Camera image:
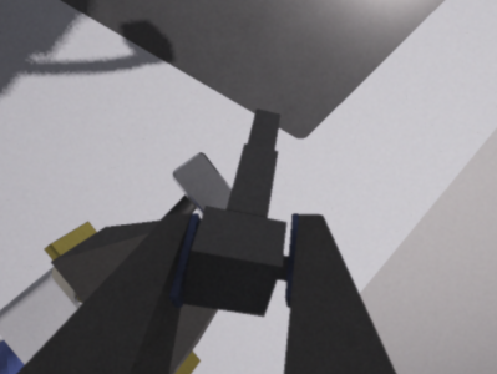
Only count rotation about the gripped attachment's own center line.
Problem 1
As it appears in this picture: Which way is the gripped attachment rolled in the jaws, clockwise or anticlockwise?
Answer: Clockwise
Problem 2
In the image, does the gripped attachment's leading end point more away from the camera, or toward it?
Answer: Away
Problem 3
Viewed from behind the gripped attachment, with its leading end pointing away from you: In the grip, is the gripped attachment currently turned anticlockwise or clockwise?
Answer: Clockwise
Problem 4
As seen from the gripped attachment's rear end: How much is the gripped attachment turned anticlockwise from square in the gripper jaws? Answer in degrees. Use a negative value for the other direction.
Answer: -16
